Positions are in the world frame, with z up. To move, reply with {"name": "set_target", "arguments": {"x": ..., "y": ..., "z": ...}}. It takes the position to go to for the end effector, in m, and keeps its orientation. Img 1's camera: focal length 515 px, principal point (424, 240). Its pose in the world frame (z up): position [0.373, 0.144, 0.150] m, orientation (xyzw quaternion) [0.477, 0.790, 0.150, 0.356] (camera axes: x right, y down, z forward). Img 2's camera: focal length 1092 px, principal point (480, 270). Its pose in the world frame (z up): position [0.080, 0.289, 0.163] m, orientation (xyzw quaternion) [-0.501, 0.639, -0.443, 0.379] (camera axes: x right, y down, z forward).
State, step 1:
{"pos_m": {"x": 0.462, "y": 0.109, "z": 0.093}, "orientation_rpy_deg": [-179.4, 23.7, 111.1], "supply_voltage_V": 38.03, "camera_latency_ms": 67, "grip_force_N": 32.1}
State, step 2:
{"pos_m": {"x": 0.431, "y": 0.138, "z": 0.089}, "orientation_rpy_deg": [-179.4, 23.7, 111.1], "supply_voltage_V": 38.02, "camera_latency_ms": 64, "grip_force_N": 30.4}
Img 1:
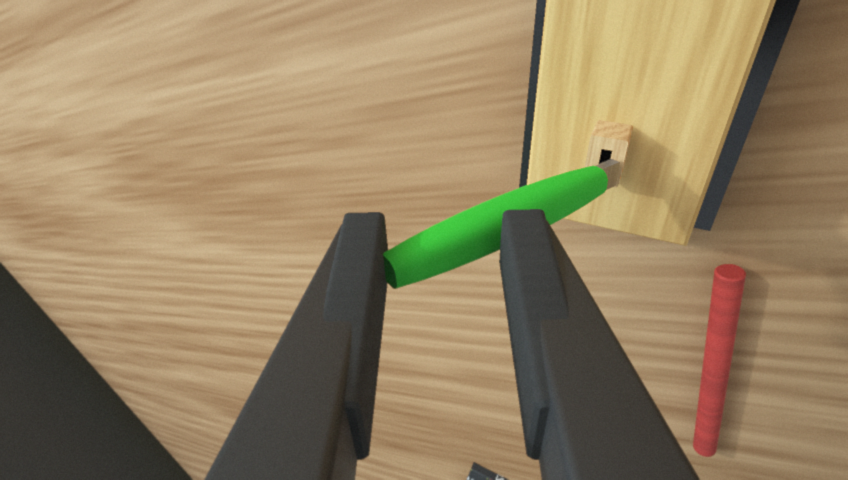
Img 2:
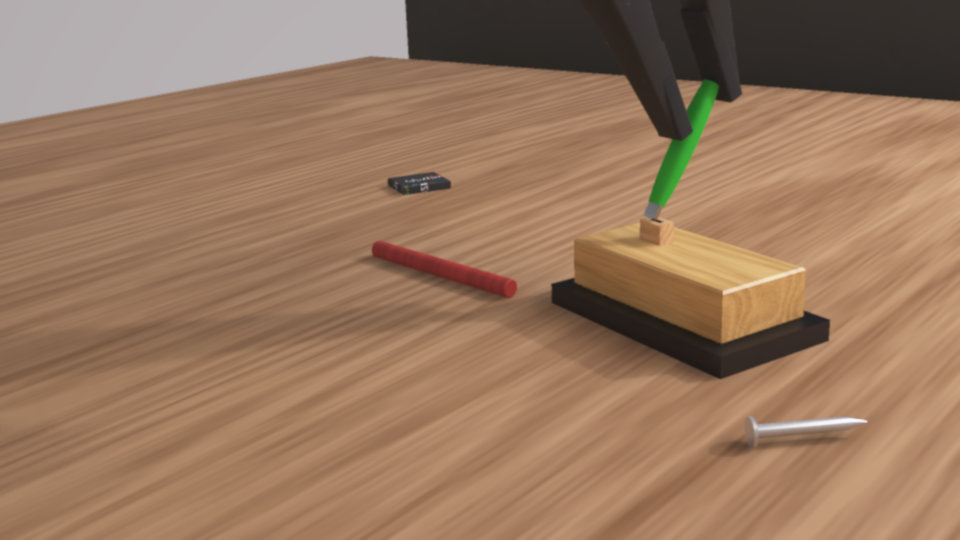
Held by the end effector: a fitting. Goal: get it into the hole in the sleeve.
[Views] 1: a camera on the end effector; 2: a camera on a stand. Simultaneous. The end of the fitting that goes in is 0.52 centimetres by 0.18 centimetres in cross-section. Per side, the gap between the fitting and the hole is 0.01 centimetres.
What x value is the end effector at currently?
0.431

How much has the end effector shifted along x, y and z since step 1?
{"x": -0.031, "y": 0.029, "z": -0.004}

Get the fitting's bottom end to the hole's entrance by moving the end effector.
{"name": "set_target", "arguments": {"x": 0.431, "y": 0.135, "z": 0.088}}
